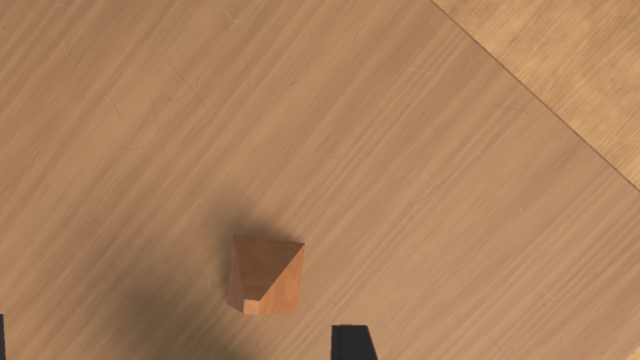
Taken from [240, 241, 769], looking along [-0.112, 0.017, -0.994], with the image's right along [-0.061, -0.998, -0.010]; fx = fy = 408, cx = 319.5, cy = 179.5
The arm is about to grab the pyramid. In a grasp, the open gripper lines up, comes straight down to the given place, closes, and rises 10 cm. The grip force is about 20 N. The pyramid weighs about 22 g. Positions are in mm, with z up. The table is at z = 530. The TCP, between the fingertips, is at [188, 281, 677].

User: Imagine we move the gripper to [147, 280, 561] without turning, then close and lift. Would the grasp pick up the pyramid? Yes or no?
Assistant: Yes

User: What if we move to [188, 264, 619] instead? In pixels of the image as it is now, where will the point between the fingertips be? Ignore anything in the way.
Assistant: [272, 272]

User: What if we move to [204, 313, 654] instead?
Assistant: [86, 270]

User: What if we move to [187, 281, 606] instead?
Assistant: [233, 266]

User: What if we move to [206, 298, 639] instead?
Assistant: [157, 245]
